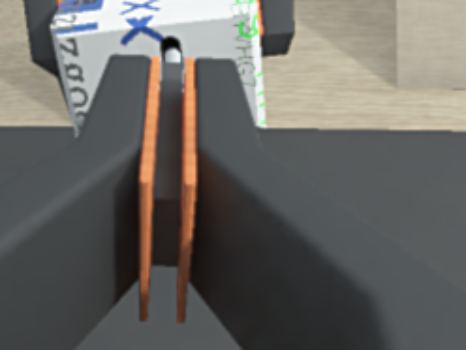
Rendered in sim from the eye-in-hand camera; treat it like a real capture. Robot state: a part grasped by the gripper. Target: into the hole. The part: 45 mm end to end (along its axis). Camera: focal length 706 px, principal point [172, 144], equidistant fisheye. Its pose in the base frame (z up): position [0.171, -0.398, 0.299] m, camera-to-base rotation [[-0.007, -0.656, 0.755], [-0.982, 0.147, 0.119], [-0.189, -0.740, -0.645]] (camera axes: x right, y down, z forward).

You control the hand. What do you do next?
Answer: Twist the part 9 degrees anticlockwise, as seen from its rear end. Then slide it straight in.
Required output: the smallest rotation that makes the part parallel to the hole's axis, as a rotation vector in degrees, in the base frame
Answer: [0, 0, 0]
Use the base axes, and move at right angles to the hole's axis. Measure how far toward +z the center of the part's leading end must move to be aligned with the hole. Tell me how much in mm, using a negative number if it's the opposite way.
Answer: 0.0
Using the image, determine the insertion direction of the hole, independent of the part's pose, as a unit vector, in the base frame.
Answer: [0.99, 0.00, -0.13]
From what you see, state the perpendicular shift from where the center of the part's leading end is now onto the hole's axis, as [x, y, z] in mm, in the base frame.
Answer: [0.0, 0.2, 0.0]
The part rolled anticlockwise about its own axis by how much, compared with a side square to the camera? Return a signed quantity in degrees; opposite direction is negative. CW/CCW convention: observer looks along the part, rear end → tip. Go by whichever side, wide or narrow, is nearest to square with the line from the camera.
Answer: 0
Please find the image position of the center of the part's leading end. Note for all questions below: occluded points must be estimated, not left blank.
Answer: [172, 66]
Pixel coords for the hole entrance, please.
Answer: [171, 56]
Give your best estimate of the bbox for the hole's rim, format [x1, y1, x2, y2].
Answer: [160, 36, 182, 75]
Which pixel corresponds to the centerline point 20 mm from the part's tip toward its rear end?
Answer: [169, 126]
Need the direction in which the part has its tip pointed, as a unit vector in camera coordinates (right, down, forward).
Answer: [0.02, -0.55, 0.83]
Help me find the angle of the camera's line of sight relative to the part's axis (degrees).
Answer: 27
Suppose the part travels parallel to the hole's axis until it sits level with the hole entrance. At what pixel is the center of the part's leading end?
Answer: [172, 56]
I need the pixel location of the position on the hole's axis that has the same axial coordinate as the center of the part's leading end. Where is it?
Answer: [171, 66]
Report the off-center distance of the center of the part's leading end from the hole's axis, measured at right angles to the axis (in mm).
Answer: 0.2
